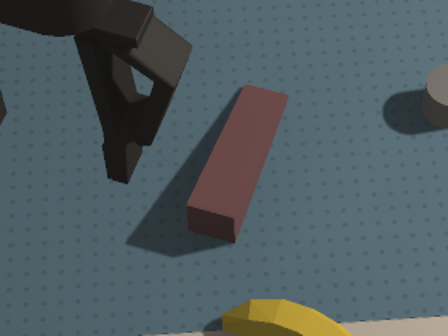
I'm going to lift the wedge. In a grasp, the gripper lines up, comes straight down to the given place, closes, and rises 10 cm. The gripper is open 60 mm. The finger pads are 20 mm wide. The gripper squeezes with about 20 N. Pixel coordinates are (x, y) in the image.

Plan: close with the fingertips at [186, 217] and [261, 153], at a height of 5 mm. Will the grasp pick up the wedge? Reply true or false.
false
